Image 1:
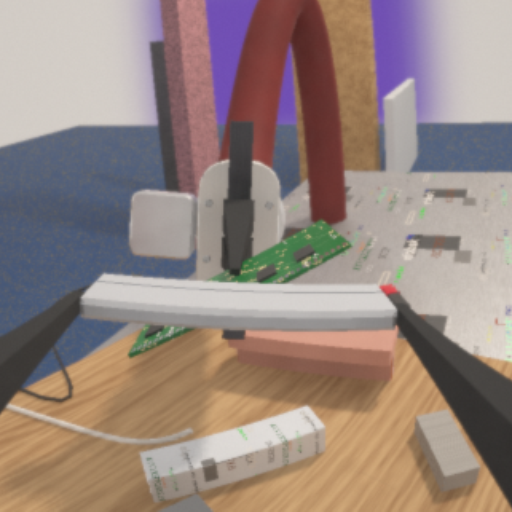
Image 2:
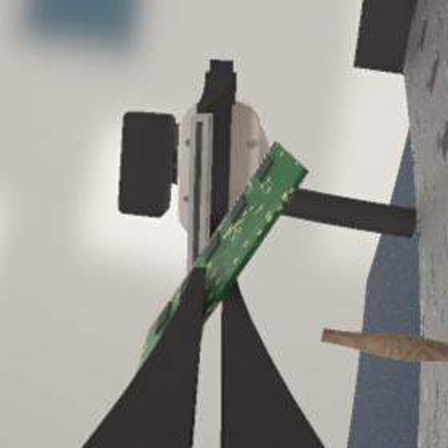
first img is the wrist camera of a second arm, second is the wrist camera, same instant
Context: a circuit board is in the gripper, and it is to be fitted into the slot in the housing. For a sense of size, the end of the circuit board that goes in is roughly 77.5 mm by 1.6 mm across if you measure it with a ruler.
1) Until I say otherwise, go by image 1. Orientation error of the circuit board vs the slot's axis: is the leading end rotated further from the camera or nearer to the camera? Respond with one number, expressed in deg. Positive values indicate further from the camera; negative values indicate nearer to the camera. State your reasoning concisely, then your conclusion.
Leading end at [237, 305]
30 mm back along its center line: [238, 282]
If it were straight, that would be at [239, 277]
The difference has a component of 4.5 px further from the camera
At about 2.63 px/mm, that's 4.5 / 2.63 = 1.7 mm
Its tail end leans asin(1.7 / 30) = 3° that way, so its leading end points nearer to the camera
Answer: -3

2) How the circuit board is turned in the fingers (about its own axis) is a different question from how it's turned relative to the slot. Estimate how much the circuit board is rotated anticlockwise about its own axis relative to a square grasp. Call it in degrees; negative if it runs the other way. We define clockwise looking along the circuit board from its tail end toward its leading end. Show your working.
Across its leading end, its midline runs from [133, 354] to [346, 247]
Square in the fingers, that would run from [117, 297] to [358, 307]
So it's rolled about 30° clockwise
Answer: -30

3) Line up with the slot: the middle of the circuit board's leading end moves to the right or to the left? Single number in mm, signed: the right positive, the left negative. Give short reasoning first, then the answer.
Leading end at [237, 305], slot at [239, 292]
Gap along the axis ≈ 3.9 mm
Pushed straight in, it lands at [237, 310]
Its miss has a component of 1.1 px to the left
Scale that way ≈ 3.41 px/mm
Offset = 1.1 / 3.41 = 0.3 mm
Answer: +0.3

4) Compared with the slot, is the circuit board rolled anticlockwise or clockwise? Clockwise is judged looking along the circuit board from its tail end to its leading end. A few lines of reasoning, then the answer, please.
Across its leading end, its midline runs from [133, 354] to [346, 247]
Matched to the slot, that would run from [117, 297] to [358, 307]
So it's rolled about 30° clockwise
Answer: Clockwise

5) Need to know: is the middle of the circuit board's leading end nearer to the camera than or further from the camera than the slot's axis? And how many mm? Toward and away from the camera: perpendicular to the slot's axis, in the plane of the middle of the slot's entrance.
5.7 mm further
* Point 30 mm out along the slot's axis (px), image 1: [240, 265]
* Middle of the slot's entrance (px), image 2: [195, 237]
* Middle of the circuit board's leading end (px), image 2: [212, 240]
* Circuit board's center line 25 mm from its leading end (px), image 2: [210, 265]
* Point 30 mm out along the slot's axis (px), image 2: [184, 266]
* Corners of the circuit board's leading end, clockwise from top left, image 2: [272, 144], [276, 147], [156, 325], [152, 323]
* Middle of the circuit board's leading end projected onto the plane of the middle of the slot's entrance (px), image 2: [213, 237]

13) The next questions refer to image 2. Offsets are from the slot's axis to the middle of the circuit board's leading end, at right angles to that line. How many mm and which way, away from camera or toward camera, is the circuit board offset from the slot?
1.8 mm toward the camera.
